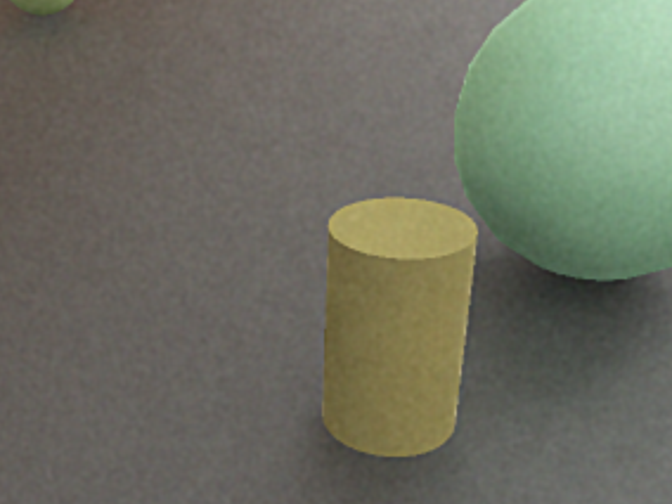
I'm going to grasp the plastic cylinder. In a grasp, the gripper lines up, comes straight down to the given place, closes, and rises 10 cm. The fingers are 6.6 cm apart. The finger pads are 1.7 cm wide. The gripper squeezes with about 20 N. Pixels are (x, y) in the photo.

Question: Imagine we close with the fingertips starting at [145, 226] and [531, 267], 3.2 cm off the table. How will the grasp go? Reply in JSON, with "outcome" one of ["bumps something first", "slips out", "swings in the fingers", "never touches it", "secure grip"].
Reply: {"outcome": "secure grip"}
